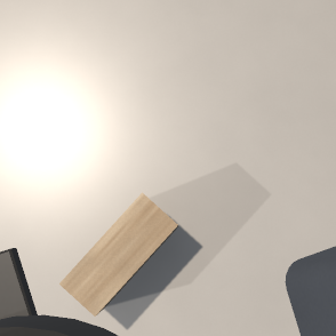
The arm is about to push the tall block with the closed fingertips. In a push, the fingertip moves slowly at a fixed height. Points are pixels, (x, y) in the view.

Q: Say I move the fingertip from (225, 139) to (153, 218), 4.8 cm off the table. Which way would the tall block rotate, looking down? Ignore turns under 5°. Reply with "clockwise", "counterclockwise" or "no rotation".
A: no rotation
